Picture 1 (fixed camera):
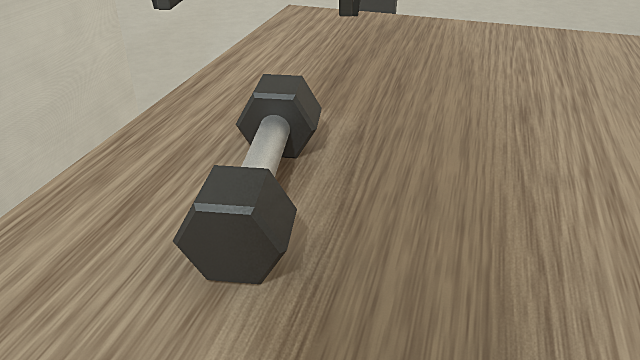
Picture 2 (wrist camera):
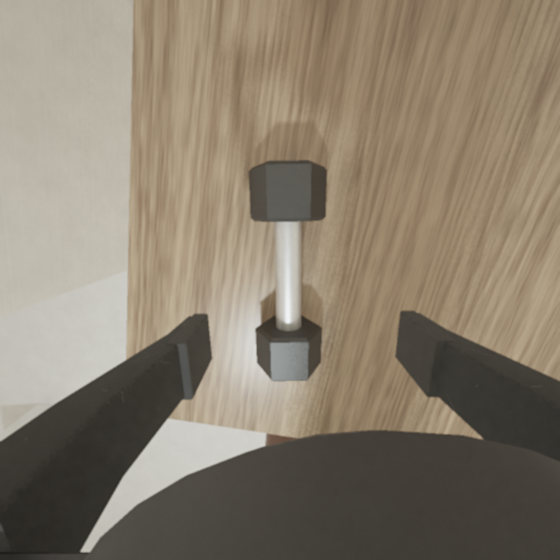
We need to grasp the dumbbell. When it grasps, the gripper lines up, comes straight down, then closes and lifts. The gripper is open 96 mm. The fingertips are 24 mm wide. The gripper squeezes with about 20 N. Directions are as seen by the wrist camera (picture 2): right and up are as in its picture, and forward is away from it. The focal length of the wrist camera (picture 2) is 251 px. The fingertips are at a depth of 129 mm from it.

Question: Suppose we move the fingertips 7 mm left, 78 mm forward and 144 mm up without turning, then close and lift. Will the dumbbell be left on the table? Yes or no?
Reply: Yes
